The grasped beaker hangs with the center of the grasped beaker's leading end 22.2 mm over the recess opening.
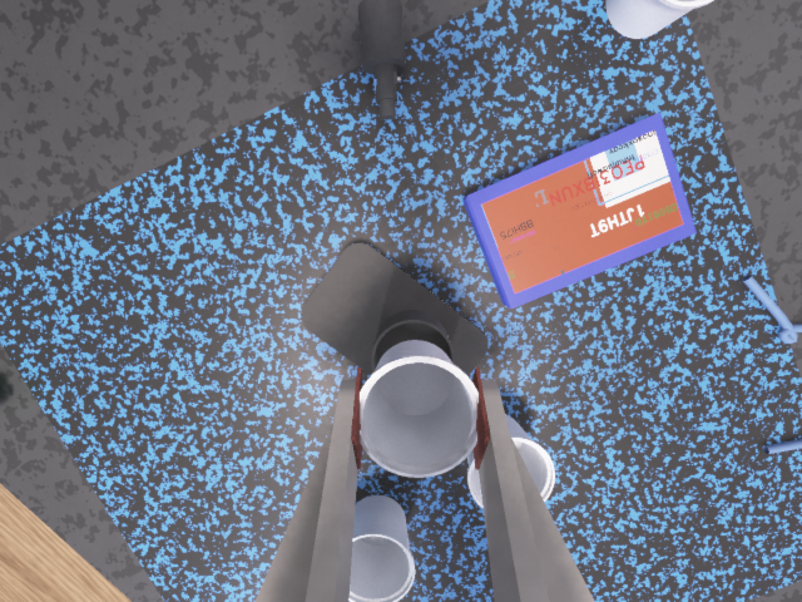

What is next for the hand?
It's lined up and straight, so slide it straight in.
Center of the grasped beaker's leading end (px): (414, 378)
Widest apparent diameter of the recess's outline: 78 px
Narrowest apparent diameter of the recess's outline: 75 px
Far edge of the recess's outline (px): (416, 397)
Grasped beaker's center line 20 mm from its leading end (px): (417, 400)
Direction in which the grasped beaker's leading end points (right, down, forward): [0.00, -0.16, 0.99]
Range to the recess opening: 17.6 cm
